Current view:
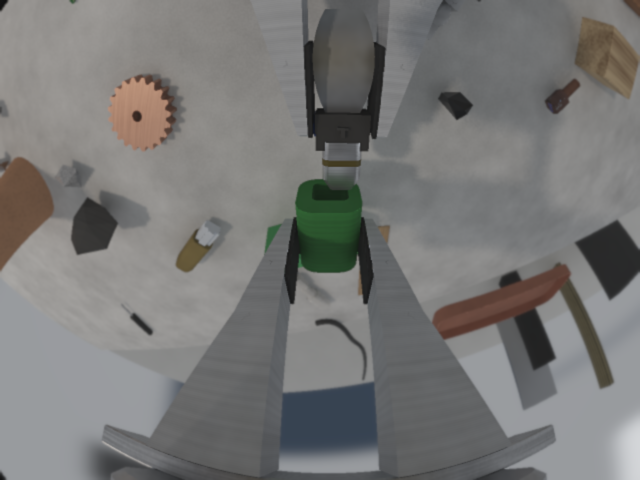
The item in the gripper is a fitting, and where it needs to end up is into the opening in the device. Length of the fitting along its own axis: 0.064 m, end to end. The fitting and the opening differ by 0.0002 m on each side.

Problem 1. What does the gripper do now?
Move the fitting 3.9 mm left and 0.8 mm closer to the camera. Then slide it straight in.
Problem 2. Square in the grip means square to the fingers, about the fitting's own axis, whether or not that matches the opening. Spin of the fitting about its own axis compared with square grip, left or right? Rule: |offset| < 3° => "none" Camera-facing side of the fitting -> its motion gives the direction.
none
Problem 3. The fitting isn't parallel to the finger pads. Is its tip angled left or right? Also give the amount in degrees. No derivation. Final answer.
0°
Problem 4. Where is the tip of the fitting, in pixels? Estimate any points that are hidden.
[340, 184]
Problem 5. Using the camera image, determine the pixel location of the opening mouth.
[330, 191]
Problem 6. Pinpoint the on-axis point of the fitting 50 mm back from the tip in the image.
[343, 50]
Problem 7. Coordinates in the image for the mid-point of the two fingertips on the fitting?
[341, 128]
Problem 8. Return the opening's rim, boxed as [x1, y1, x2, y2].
[311, 183, 349, 200]
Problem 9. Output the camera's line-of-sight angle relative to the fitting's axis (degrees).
62°
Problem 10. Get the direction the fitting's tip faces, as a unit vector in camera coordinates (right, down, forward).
[0.00, 0.76, 0.65]
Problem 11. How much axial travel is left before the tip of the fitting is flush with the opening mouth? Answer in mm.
2.6 mm
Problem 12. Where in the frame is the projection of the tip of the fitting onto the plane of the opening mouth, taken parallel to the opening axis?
[340, 190]
